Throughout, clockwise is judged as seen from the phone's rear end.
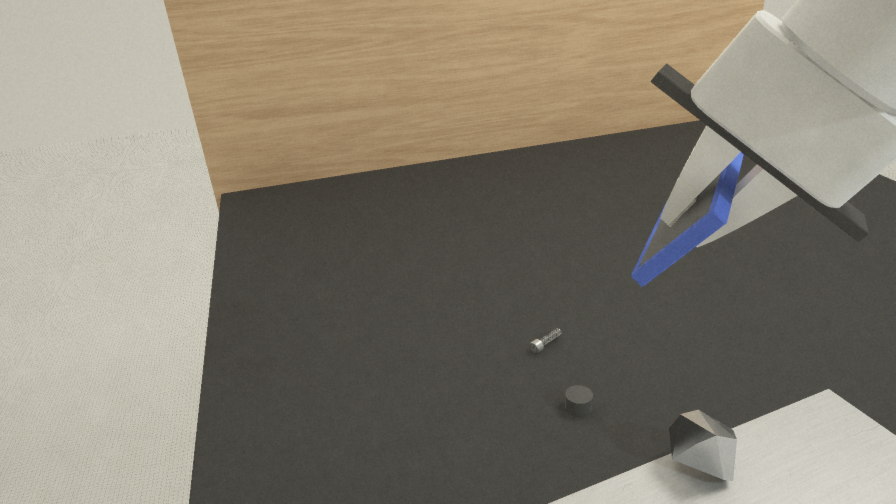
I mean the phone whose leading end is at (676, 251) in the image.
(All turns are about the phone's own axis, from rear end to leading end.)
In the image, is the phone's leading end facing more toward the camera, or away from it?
toward

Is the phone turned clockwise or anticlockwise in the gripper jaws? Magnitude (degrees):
anticlockwise, 6°
